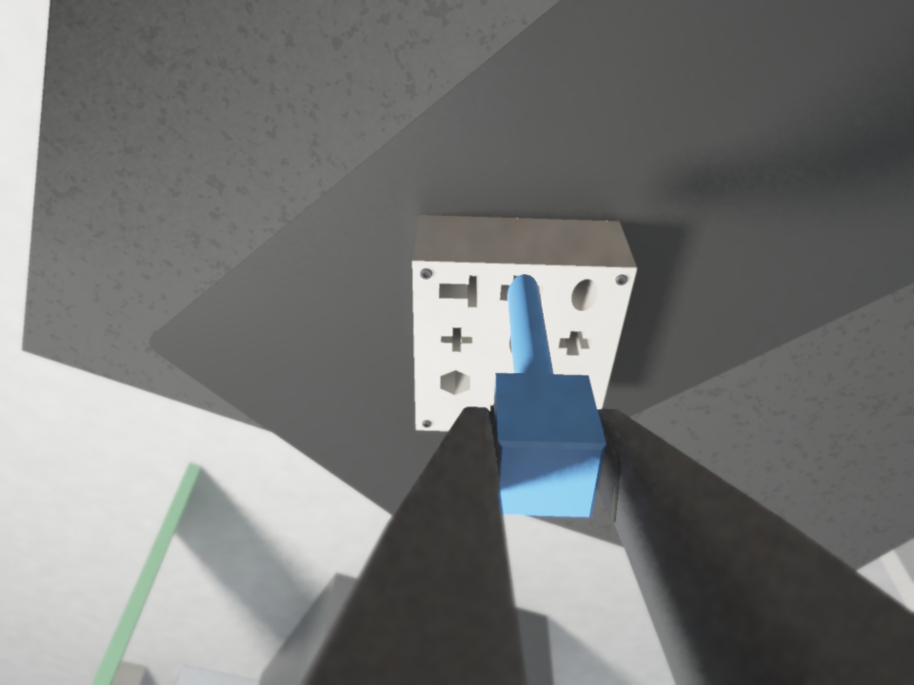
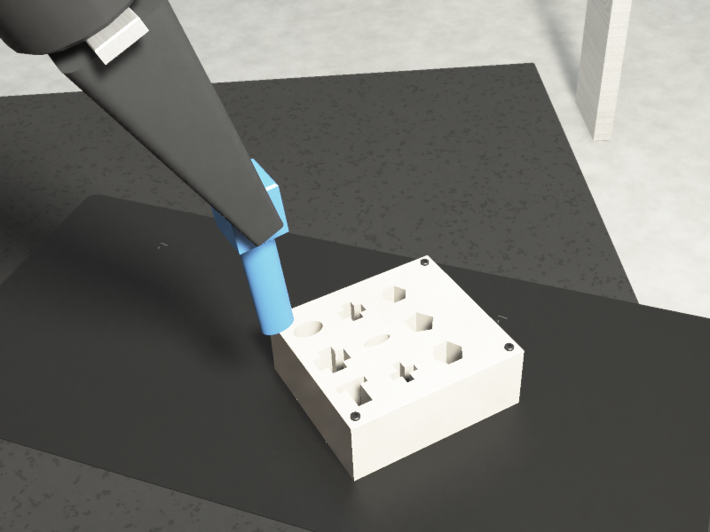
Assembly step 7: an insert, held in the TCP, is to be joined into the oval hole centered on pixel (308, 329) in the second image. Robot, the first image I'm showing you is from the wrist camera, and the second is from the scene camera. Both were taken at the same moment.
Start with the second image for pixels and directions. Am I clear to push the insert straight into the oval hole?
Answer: Not yet. Tilt the insert's back end 5° right and 3° away from the camera, pivoting on its leading end. Shift the insert 14.9 mm right and 40.5 mm away from the camera. Then slide it straight in.
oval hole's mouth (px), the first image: [584, 295]
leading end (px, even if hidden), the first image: [523, 294]
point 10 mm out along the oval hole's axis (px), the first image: [587, 309]
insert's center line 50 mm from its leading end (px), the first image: [534, 381]
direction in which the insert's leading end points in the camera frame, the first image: [0.03, -0.55, 0.83]
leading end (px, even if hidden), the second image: [278, 326]
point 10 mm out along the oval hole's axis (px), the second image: [306, 315]
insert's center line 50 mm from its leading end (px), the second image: [257, 249]
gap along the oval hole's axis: 42.0 mm
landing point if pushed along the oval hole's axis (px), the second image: [285, 386]
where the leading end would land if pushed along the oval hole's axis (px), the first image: [516, 233]
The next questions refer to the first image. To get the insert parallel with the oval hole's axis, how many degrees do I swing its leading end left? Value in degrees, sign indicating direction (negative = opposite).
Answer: -1
